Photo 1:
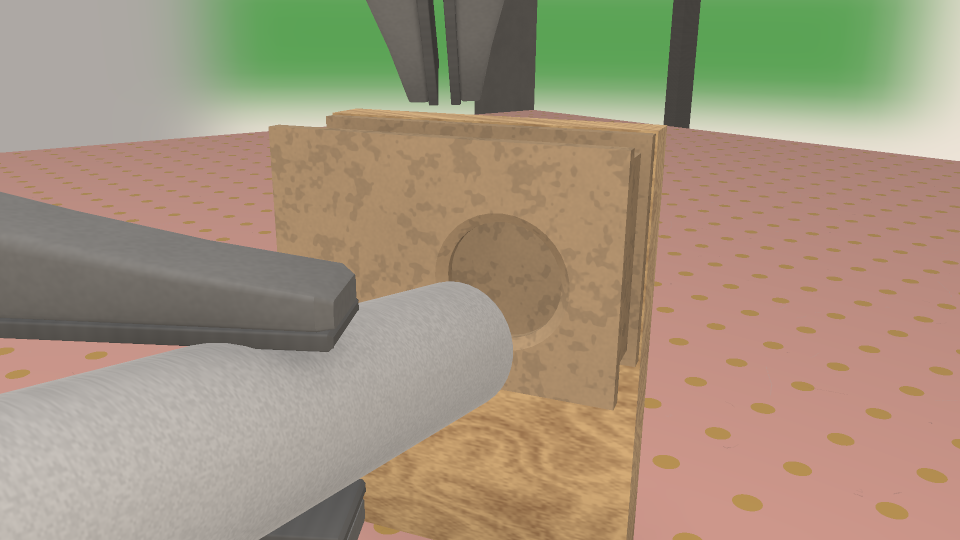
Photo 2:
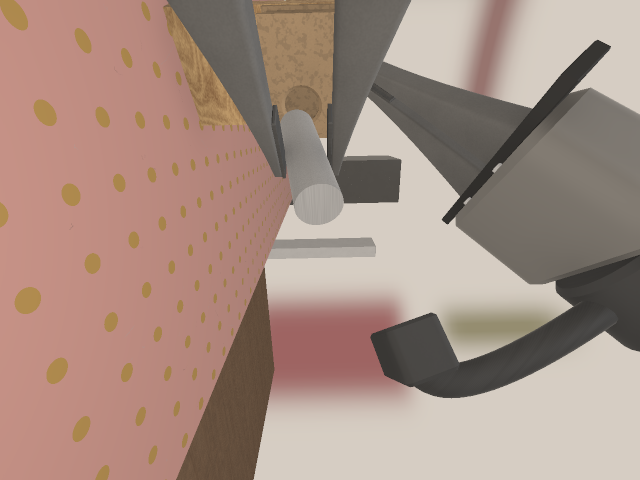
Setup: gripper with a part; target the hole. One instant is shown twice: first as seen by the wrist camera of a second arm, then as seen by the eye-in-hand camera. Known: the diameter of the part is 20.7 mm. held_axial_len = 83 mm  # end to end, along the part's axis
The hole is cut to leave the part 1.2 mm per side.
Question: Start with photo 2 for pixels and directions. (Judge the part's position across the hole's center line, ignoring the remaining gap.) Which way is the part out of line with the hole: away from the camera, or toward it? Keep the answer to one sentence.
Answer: It is out of line away from the camera.
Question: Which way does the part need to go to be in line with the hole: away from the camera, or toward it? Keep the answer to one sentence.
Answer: It needs to go toward the camera.
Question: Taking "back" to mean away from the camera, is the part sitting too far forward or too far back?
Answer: too far back
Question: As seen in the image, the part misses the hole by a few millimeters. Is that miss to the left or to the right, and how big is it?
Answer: To the left, 2 mm
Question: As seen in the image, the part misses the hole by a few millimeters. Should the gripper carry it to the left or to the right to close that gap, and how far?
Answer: To the right, 2 mm
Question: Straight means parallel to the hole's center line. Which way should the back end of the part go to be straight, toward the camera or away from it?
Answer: Away from the camera, by 6°.
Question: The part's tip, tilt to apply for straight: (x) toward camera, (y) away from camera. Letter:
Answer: x
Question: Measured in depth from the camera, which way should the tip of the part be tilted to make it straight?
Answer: Toward the camera
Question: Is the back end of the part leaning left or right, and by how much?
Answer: Right, 8°
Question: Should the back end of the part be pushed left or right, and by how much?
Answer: Left, 8°
